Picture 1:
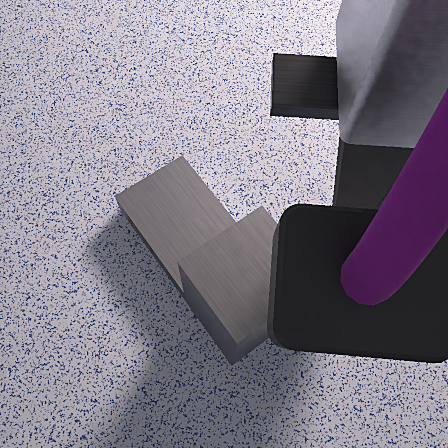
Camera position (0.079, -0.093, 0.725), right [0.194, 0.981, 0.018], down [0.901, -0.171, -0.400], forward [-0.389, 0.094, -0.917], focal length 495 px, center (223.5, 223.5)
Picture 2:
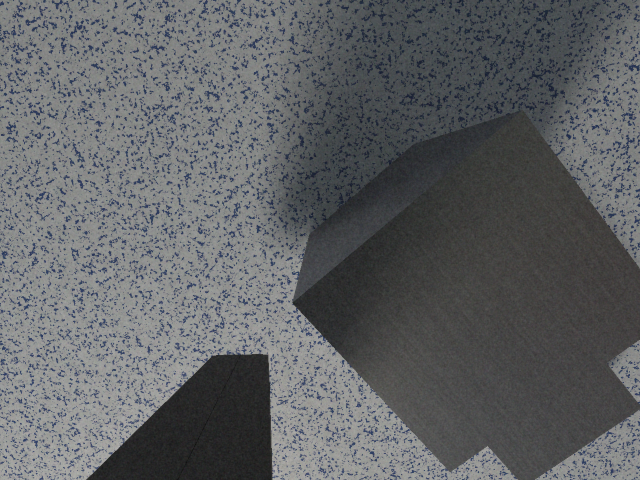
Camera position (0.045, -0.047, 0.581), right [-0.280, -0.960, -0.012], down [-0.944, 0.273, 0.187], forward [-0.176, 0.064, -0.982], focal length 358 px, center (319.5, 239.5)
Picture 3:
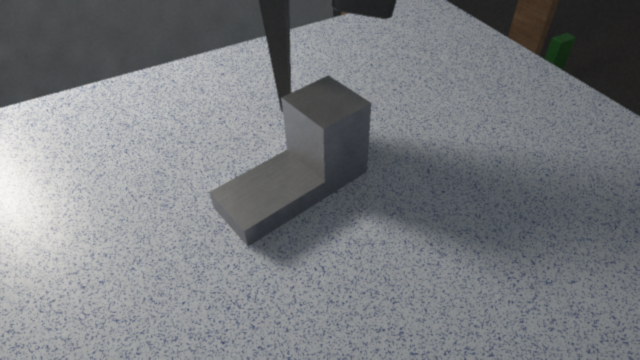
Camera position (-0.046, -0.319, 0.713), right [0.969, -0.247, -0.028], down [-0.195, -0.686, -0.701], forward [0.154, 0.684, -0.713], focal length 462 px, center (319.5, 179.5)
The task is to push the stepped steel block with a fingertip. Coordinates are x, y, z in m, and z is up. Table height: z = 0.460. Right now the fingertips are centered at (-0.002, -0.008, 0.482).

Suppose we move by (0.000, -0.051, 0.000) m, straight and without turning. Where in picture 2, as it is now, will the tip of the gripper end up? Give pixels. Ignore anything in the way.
(408, 320)

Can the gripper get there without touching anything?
No.

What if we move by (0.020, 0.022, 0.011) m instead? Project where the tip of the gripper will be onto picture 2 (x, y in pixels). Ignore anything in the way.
(132, 337)

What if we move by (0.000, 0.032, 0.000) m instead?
(143, 389)

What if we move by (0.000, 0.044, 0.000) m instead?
(107, 399)
